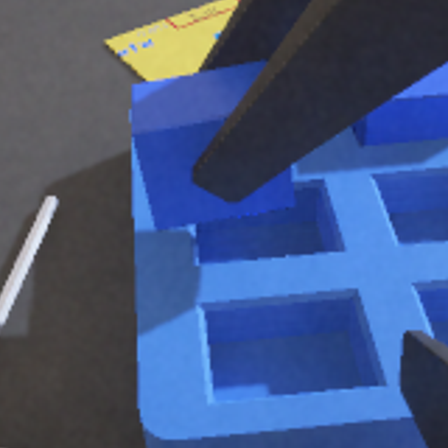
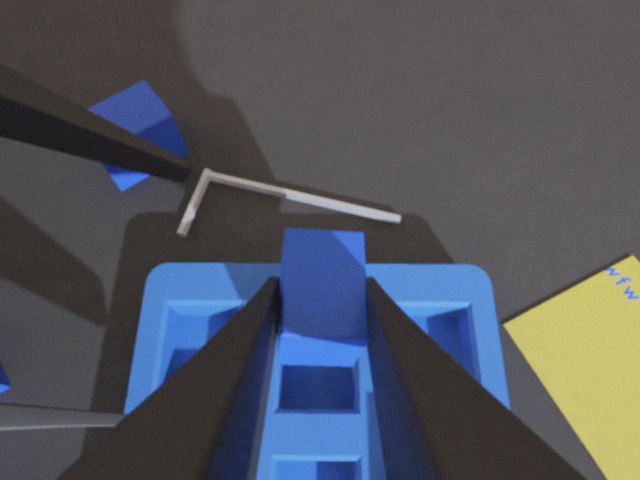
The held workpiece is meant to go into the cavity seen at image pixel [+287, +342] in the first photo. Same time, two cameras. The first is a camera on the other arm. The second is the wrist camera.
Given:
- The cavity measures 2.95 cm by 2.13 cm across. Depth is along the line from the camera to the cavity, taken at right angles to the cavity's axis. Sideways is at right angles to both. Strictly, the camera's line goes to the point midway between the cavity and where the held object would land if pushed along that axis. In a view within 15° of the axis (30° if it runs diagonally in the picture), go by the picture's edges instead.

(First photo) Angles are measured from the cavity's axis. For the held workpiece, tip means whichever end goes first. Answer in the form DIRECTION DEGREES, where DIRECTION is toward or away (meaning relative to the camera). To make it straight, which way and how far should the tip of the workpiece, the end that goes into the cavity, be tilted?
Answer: away 6
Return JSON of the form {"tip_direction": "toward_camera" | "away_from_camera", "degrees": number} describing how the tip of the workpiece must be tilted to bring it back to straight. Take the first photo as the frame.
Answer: {"tip_direction": "away_from_camera", "degrees": 6}
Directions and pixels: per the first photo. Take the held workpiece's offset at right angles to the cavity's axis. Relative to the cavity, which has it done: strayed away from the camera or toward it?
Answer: away
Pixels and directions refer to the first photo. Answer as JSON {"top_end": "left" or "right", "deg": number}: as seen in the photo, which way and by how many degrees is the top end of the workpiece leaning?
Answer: {"top_end": "left", "deg": 6}
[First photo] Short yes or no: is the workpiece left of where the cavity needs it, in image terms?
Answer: Yes
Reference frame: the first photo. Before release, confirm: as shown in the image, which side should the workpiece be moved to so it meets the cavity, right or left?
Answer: Right
